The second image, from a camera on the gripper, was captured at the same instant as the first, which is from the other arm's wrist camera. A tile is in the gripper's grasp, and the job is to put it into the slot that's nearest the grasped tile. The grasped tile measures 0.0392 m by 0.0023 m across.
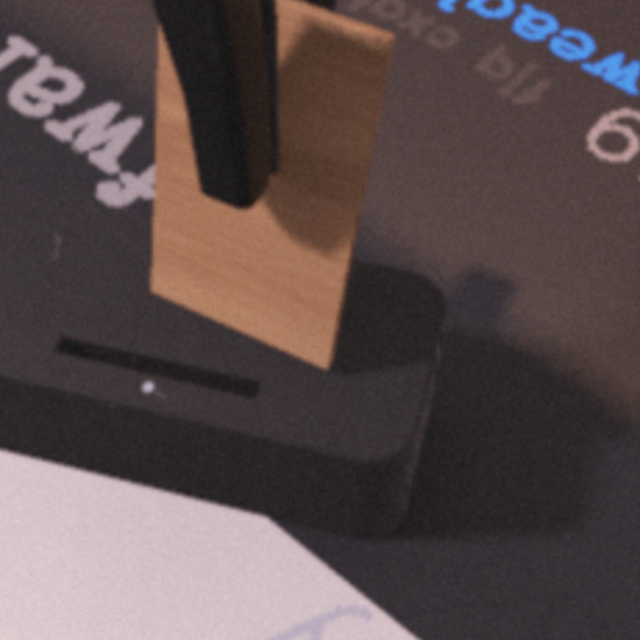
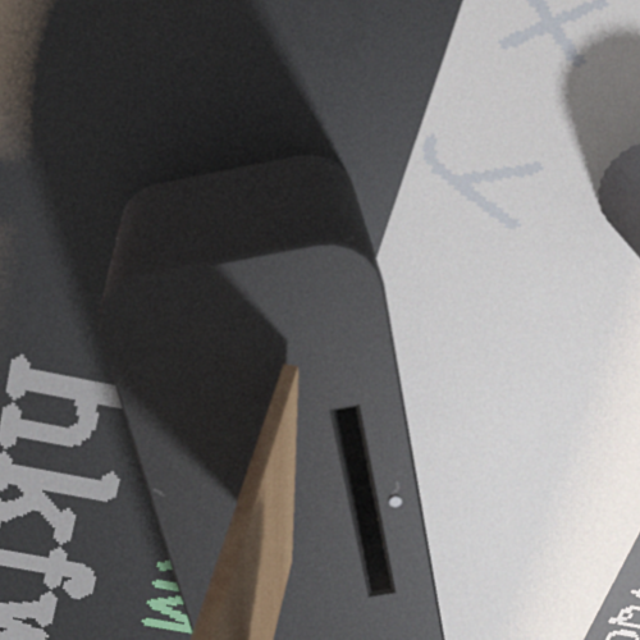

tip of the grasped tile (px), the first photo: (240, 326)
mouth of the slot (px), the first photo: (158, 365)
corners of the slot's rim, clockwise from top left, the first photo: (64, 334), (261, 380), (255, 396), (56, 350)
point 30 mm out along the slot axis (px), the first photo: (136, 271)
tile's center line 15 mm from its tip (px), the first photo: (246, 269)
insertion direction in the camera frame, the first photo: [0.01, 0.56, 0.83]
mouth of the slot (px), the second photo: (364, 505)
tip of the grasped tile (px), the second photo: (288, 466)
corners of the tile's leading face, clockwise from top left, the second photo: (284, 363), (298, 365), (291, 559), (279, 557)
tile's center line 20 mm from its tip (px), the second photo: (263, 552)
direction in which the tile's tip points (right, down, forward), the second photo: [0.23, -0.36, 0.90]
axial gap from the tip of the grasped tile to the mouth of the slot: 3 mm
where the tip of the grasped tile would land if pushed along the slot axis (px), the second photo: (287, 454)
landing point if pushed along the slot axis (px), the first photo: (240, 335)
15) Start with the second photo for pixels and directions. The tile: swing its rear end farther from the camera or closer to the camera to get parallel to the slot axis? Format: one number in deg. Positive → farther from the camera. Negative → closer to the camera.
3
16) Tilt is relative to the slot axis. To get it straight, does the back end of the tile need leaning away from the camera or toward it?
Away from the camera
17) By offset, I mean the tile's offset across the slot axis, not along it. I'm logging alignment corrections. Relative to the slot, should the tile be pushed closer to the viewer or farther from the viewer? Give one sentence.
It should be pushed farther from the viewer.
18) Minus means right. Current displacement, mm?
12 mm
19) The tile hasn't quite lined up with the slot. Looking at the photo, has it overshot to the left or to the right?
It has overshot to the left.
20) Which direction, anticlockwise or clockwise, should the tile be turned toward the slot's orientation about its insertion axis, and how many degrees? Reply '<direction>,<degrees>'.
anticlockwise,12
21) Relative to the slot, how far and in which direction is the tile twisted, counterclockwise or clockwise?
It's twisted 12° clockwise.
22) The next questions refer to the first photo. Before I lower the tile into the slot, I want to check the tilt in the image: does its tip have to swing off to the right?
Yes
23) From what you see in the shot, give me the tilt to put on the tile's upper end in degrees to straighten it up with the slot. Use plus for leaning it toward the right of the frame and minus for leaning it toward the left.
-9°
